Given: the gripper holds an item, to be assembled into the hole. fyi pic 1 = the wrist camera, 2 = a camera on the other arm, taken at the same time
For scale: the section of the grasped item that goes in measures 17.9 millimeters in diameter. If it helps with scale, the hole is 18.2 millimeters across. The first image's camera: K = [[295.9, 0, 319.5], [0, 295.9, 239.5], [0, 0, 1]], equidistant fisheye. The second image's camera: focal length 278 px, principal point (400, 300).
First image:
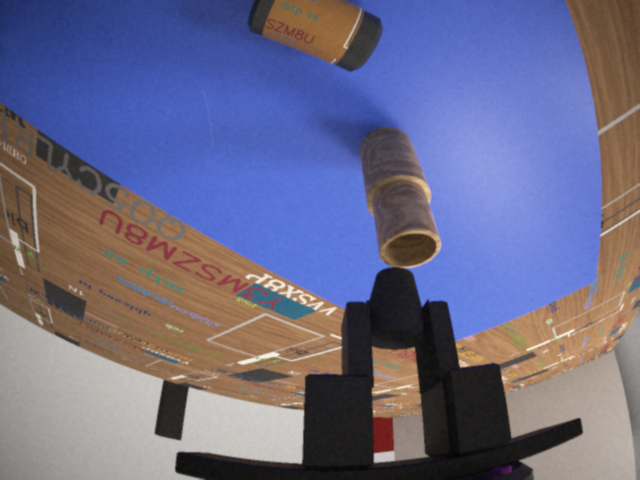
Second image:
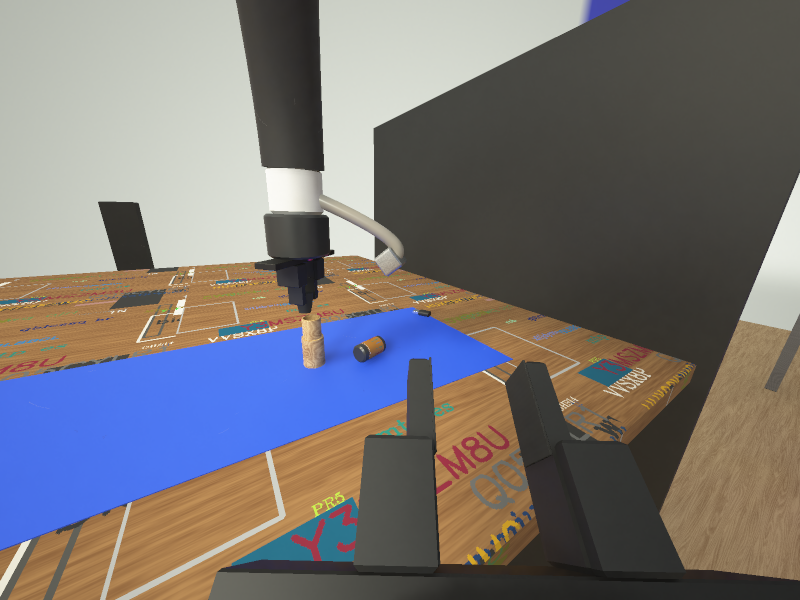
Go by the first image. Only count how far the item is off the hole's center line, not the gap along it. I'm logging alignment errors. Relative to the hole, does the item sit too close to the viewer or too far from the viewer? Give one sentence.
It sits too far from the viewer.

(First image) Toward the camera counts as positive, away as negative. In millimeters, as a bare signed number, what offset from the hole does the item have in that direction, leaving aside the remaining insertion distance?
-8

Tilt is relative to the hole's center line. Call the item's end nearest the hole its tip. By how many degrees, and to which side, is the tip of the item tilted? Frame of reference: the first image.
7° to the right

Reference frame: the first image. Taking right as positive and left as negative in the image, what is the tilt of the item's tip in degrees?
7°

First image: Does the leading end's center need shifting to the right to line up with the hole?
yes

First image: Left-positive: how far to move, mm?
-7 mm
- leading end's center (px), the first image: (394, 277)
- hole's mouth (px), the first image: (410, 251)
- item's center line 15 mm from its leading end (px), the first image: (394, 317)
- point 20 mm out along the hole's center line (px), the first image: (420, 305)
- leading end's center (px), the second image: (305, 312)
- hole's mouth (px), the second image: (311, 317)
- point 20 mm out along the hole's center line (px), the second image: (309, 301)
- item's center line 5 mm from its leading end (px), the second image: (304, 308)
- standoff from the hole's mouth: 0.4 cm
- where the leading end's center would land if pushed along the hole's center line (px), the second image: (305, 315)
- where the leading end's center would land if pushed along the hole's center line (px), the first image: (393, 267)

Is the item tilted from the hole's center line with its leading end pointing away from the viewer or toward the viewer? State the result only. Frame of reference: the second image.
toward

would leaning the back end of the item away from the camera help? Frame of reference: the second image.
no
